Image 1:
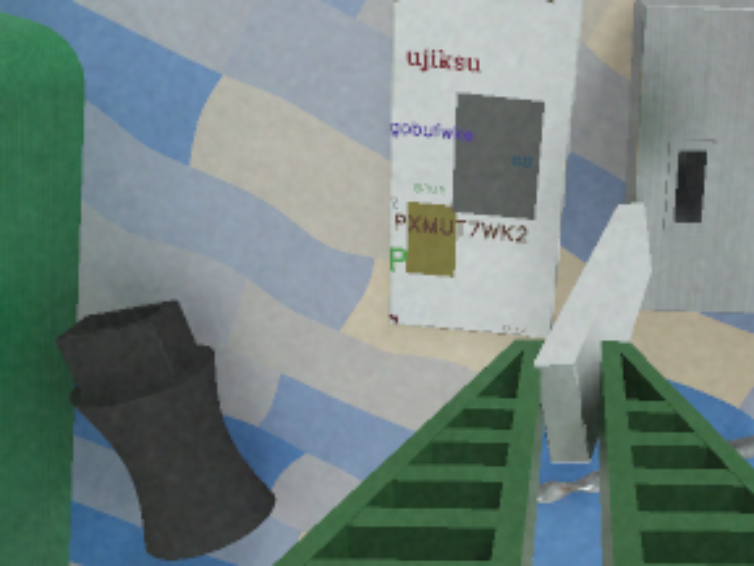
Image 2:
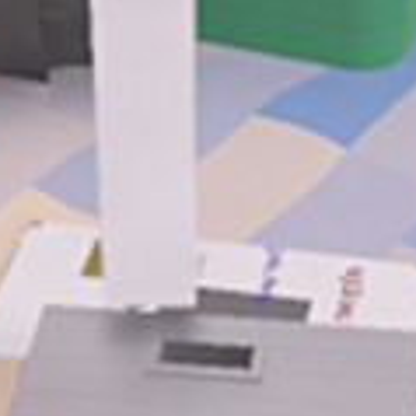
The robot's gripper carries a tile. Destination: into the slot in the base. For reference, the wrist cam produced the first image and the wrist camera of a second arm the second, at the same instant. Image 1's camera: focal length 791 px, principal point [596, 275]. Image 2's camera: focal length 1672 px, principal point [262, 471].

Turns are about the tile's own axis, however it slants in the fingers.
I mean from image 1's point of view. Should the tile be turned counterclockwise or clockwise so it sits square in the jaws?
Clockwise
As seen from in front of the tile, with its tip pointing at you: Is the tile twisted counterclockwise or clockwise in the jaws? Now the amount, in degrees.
9.3 degrees clockwise
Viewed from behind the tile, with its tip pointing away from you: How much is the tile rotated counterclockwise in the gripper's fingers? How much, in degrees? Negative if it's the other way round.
9.3
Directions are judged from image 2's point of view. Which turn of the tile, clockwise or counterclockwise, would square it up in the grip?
Clockwise
